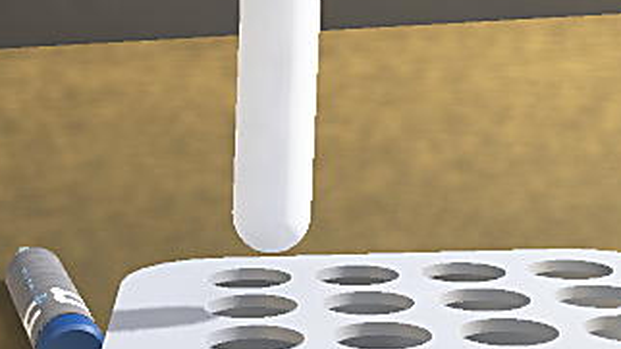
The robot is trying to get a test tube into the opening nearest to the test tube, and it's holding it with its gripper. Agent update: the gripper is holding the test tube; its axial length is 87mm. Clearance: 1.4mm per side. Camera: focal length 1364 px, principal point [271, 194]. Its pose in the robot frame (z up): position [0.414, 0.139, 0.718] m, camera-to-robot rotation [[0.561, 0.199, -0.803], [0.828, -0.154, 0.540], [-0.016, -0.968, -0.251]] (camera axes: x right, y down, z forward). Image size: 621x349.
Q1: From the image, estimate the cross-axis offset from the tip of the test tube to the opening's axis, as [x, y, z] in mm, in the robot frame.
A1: [-3.1, -1.8, -0.1]
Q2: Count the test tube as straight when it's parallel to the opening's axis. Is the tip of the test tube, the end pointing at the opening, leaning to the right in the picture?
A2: No
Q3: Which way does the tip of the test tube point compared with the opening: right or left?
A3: Left
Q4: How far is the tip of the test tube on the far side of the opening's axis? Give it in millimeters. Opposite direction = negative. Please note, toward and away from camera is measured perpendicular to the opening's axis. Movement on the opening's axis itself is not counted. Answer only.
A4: -1.6
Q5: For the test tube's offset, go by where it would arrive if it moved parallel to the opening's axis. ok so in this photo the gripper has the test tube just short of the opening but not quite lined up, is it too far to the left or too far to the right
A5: too far to the right
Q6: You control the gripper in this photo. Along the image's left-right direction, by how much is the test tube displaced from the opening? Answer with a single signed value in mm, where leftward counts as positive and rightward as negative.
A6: -3.3 mm
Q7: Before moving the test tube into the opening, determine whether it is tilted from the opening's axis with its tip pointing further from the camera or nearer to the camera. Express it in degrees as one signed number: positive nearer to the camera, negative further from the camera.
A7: +1
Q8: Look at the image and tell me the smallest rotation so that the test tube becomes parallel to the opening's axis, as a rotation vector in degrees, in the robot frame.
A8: [3, -1, 0]
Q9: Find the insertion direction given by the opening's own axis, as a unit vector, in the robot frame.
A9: [0.06, -0.04, -1.00]
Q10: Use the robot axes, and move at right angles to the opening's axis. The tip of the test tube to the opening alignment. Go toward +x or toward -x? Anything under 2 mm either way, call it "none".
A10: -x
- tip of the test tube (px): [270, 251]
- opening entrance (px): [251, 305]
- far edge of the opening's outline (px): [251, 294]
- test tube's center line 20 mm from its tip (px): [275, 127]
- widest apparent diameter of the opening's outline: 93 px
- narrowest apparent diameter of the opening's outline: 24 px
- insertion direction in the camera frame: [0.02, 0.98, 0.18]
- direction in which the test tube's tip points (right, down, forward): [-0.04, 0.99, 0.17]
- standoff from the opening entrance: 9.4 mm
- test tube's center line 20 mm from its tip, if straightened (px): [267, 128]
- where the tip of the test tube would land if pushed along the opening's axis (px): [271, 308]
